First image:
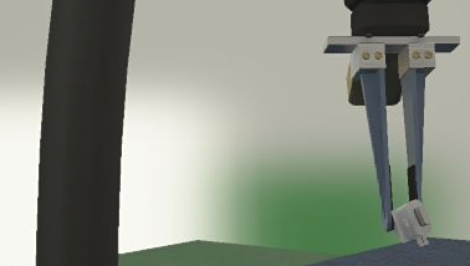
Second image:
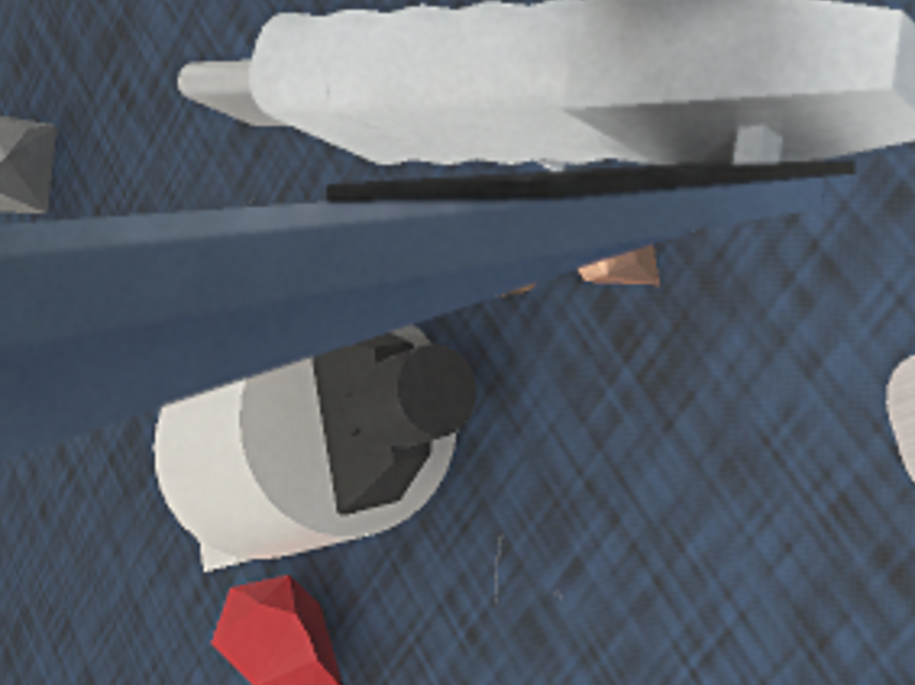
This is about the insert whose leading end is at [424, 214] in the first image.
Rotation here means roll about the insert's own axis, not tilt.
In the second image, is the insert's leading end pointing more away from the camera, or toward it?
Away
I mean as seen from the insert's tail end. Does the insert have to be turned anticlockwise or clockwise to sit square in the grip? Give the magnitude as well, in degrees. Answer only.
20° anticlockwise
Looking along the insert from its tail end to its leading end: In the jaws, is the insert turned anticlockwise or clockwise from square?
Clockwise
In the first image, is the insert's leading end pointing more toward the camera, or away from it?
Toward
